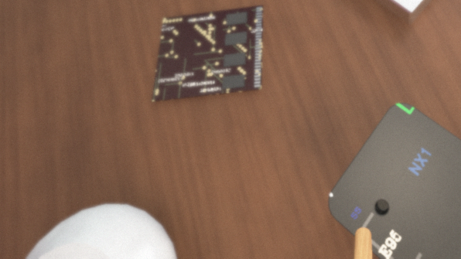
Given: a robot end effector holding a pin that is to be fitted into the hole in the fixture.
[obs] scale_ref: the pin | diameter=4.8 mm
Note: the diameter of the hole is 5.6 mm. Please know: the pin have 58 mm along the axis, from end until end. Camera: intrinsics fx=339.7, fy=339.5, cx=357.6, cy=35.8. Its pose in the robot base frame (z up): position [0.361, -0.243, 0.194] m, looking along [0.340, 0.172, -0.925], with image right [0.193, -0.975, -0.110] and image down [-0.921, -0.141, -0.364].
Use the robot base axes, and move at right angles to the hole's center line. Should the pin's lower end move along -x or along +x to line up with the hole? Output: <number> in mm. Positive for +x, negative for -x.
4.0
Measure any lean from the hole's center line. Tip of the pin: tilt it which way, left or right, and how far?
5° to the right
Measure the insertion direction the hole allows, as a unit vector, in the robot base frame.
[0.00, 0.00, -1.00]
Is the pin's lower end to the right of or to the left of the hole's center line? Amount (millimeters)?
3.6 mm left
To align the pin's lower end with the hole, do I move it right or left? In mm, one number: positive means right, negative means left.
3.6
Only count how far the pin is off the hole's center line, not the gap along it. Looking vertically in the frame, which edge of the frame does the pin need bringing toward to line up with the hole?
The top edge
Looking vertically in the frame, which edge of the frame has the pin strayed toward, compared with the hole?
The bottom edge
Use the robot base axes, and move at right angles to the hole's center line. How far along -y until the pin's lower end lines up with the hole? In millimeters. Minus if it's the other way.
2.9
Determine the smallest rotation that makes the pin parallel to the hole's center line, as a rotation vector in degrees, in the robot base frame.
[-9, 20, 0]
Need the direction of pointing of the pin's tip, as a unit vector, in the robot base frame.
[0.34, 0.15, -0.93]
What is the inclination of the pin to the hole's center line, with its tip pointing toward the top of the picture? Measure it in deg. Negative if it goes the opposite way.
21
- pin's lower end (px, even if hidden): (363,234)
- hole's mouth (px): (381,207)
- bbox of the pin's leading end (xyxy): [356, 228, 369, 241]
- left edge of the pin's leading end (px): (356,234)
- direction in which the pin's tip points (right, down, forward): [0.02, 0.01, 1.00]
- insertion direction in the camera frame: [0.11, 0.36, 0.92]
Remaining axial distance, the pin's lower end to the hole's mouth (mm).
Can't tell exactly when looking along the axis: roughly 30 to 47 mm. A look from the side would settle it.
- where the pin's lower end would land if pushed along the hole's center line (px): (373,216)
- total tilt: 22°
